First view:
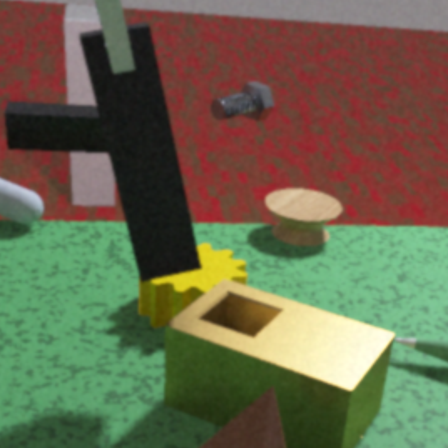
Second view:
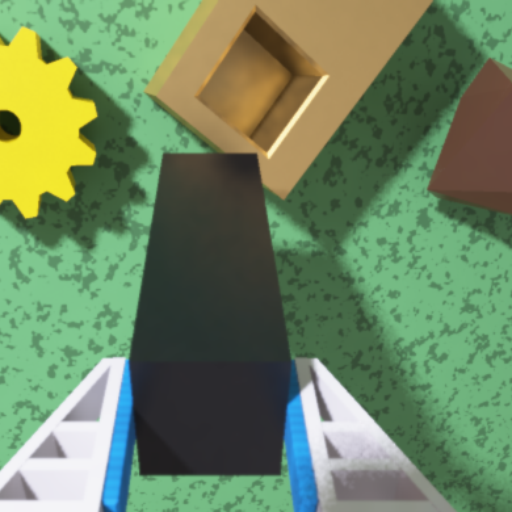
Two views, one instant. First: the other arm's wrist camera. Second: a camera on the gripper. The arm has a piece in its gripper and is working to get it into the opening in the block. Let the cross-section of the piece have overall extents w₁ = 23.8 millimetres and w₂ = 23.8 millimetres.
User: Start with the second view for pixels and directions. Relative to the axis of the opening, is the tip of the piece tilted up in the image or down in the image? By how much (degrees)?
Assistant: Up, 12°

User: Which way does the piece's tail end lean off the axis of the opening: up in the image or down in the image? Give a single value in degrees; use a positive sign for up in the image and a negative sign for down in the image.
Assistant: -12

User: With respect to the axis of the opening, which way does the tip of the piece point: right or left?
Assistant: Right

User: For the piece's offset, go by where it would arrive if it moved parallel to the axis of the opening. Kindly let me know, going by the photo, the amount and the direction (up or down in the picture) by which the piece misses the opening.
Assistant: Down, 26.6 mm

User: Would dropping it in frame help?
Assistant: No
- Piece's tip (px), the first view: (168, 266)
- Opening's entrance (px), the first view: (240, 313)
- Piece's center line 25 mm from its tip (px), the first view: (154, 205)
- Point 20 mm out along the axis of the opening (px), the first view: (243, 268)
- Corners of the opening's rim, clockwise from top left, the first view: (197, 317), (228, 292), (281, 309), (252, 336)
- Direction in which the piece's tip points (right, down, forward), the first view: [0.14, 0.88, 0.45]
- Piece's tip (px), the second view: (210, 198)
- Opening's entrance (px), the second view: (262, 85)
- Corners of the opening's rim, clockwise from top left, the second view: (256, 11), (324, 76), (268, 153), (199, 95)
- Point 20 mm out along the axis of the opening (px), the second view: (283, 87)
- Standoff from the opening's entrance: 12.4 mm
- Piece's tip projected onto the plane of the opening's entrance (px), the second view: (202, 190)
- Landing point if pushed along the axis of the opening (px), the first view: (168, 293)

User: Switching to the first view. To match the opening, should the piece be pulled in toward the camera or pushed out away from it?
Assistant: Pulled in

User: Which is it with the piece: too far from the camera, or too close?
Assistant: Too far from the camera, 12.5 mm.
